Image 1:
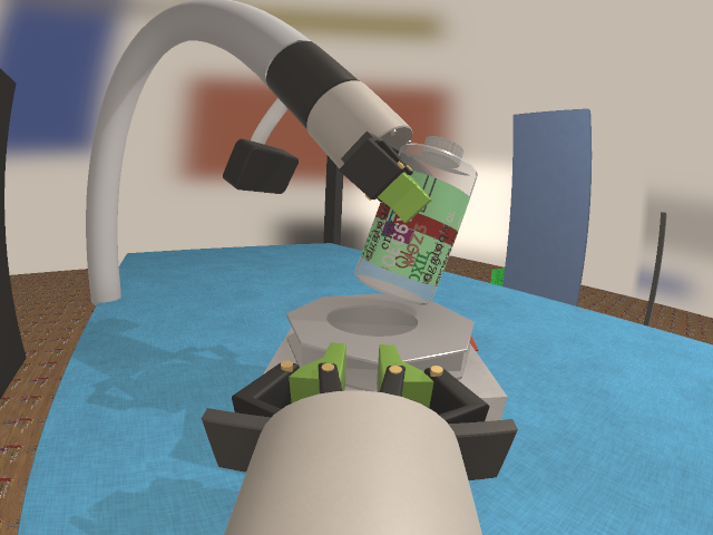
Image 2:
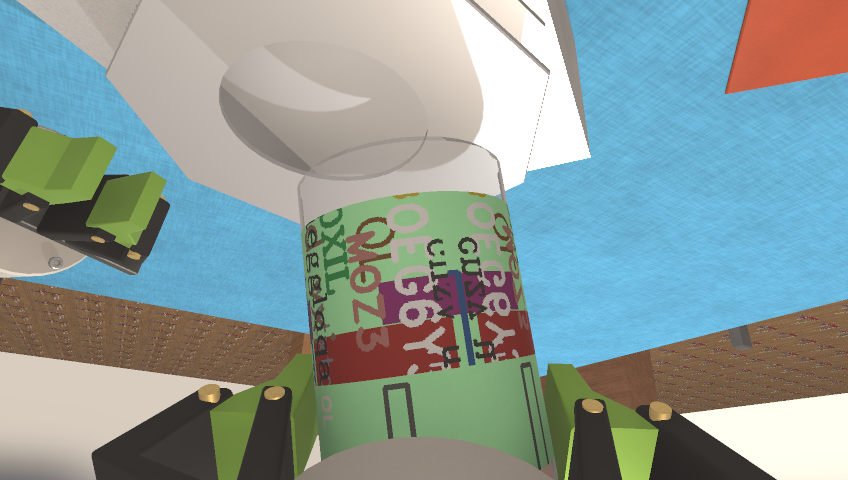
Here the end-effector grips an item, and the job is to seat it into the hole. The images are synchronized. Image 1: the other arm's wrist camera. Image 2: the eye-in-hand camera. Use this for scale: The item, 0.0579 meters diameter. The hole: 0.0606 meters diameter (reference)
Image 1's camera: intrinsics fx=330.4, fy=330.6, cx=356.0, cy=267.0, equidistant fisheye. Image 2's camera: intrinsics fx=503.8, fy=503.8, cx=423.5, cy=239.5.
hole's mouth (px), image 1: (372, 318)
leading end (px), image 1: (391, 289)
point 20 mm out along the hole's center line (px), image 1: (374, 289)
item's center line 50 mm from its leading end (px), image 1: (417, 223)
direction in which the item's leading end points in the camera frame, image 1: [-0.34, 0.93, 0.13]
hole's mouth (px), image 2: (326, 123)
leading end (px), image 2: (399, 177)
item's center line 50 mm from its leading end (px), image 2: (423, 352)
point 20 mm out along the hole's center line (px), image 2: (316, 179)
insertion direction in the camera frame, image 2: [0.04, -0.89, 0.46]
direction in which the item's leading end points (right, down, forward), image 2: [-0.14, -0.97, 0.22]
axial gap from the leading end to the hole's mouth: 15.8 mm
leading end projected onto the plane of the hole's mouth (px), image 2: (402, 134)
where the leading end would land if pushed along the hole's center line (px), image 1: (390, 310)

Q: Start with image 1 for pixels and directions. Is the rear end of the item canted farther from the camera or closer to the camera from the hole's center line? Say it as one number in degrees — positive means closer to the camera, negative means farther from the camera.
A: -5

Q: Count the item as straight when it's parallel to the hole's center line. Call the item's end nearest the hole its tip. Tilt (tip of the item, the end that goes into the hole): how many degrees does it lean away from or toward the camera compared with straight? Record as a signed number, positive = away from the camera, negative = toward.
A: -5°

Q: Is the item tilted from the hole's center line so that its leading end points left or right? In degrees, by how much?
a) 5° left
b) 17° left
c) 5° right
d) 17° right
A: b

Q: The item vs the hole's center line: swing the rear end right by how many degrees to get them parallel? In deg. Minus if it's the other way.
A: -17

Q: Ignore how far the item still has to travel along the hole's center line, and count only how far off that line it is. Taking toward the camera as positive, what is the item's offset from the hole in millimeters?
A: -19.7 mm

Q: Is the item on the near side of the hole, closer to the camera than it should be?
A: No
